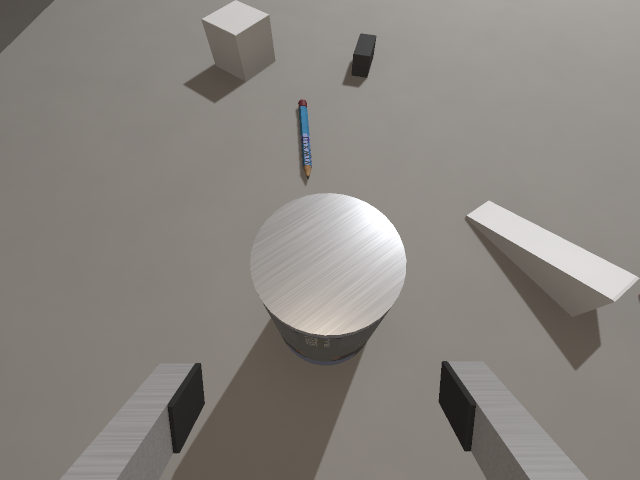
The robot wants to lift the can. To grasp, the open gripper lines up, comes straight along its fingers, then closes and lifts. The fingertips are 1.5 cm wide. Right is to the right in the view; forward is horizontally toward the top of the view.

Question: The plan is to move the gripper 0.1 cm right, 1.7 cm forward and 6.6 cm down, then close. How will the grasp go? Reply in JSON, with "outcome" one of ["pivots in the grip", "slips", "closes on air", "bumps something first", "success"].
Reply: {"outcome": "slips"}

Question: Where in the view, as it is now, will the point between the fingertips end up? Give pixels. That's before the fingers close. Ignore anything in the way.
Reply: (323, 356)

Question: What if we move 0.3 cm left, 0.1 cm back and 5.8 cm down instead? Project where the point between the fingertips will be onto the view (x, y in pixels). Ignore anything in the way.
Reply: (315, 392)

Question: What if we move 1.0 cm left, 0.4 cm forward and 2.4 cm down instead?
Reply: (296, 374)

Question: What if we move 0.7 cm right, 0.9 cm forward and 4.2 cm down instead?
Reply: (335, 366)

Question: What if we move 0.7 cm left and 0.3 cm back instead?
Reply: (298, 392)

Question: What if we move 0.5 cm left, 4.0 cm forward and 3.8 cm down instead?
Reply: (312, 300)

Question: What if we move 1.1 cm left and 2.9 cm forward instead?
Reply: (292, 297)

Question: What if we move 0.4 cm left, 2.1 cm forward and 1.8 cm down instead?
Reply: (311, 328)

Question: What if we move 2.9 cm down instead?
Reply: (321, 387)
